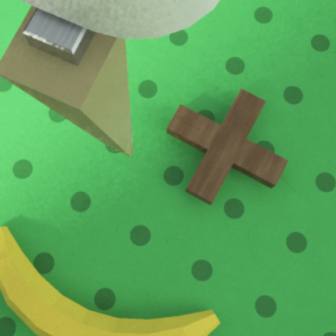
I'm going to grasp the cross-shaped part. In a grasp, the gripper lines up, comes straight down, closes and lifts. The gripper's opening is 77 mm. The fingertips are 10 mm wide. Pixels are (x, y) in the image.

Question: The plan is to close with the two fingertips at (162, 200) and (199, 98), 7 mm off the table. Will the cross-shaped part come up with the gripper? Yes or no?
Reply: Yes
